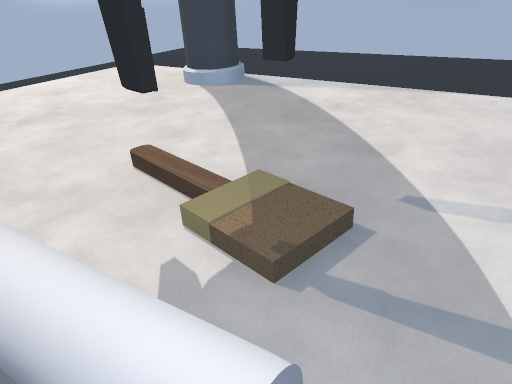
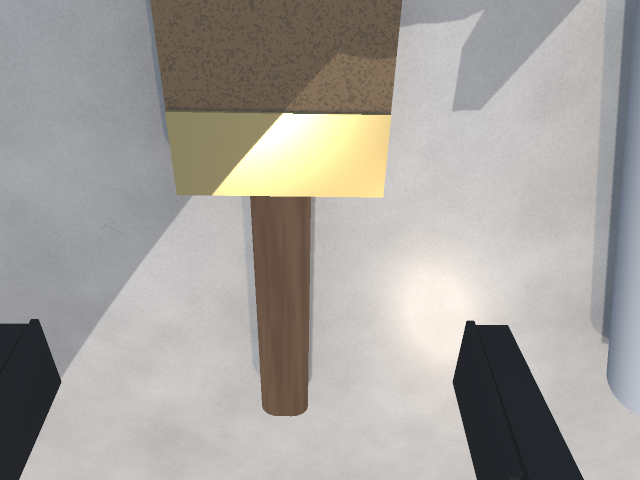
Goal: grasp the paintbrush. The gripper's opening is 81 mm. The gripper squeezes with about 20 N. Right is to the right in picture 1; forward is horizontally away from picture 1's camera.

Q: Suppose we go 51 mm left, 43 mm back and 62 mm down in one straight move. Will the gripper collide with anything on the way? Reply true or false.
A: true
